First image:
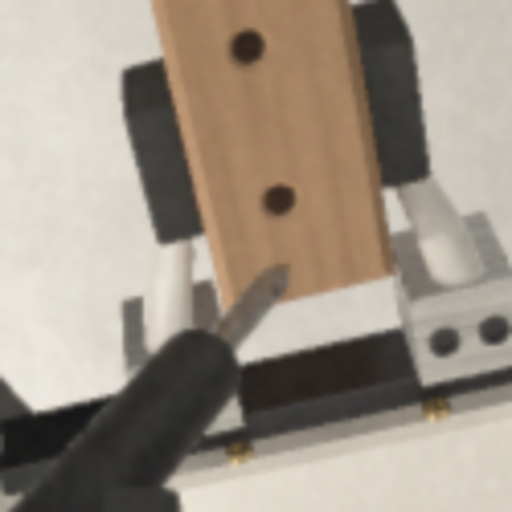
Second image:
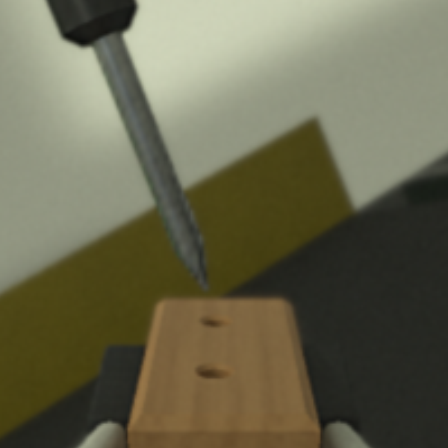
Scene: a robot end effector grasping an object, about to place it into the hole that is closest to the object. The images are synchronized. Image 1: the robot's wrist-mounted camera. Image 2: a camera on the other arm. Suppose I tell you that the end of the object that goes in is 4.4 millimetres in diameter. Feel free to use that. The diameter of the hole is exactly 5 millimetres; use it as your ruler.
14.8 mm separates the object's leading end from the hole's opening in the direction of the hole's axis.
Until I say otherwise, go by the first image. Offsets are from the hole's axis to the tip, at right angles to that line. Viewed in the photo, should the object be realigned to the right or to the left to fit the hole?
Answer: Right

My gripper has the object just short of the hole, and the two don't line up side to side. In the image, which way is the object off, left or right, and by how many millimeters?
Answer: Left, 1 mm

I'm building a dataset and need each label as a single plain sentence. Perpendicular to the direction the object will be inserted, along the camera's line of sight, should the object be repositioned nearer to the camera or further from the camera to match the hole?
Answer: It should be repositioned nearer to the camera.

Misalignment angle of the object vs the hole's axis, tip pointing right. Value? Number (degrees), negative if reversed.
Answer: 21

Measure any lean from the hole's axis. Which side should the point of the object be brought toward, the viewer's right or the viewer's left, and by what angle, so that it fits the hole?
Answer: The viewer's left, 21°

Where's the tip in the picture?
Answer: [287, 265]

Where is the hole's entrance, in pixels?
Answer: [280, 201]

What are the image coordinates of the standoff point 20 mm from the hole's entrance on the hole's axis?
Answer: [292, 247]

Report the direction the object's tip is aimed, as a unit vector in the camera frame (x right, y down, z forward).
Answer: [0.42, -0.50, 0.75]

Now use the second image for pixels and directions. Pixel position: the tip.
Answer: [206, 290]

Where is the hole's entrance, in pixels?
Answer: [214, 370]

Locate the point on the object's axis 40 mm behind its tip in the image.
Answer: [94, 8]

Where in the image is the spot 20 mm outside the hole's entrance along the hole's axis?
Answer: [214, 247]

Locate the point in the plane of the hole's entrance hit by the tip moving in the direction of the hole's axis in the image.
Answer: [207, 382]

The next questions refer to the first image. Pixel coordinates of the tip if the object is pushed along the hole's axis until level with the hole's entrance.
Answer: [279, 230]

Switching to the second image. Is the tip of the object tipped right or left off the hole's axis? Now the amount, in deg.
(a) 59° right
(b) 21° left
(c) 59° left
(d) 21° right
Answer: d

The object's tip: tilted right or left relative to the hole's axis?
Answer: right
